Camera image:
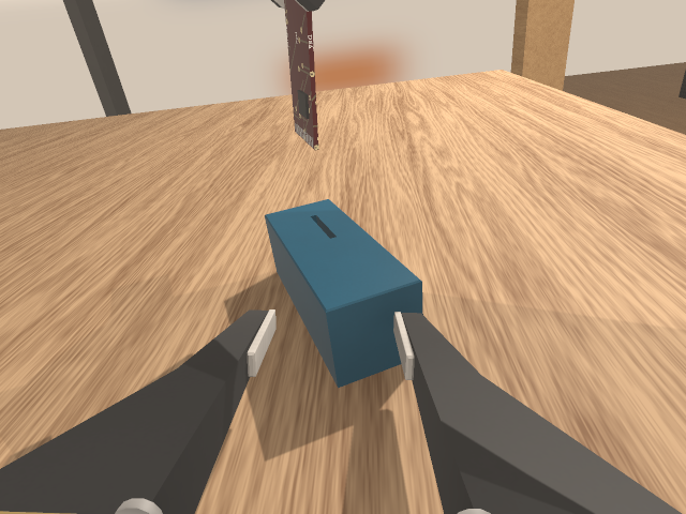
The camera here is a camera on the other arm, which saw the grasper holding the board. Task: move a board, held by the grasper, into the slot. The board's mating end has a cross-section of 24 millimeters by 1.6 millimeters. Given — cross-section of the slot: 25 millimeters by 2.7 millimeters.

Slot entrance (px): x=322, y=226
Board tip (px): x=306, y=140
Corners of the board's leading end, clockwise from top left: x=294, y=132, x=298, y=131, x=318, y=150, x=314, y=150
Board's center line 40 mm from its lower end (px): x=297, y=15
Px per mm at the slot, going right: 2.5
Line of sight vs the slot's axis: 66 degrees
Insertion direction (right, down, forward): [0.12, 0.87, 0.48]
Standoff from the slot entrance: 34 mm
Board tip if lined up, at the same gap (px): x=310, y=141
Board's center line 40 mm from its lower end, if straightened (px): x=287, y=16
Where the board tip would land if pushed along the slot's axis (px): x=319, y=223

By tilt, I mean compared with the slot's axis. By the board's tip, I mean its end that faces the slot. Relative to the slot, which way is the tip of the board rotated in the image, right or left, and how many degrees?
Left, 5 degrees

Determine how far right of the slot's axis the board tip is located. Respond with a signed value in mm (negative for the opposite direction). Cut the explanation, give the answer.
-1

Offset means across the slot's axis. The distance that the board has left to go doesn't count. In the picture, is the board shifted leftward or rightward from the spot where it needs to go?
It's shifted leftward.

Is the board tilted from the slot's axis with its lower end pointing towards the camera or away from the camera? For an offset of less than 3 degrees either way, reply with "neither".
Away

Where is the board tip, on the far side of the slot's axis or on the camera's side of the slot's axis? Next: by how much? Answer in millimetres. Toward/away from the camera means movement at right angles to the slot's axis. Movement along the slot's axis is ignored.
Far side, 3 mm

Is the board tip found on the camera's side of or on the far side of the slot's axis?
Far side
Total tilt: 7 degrees
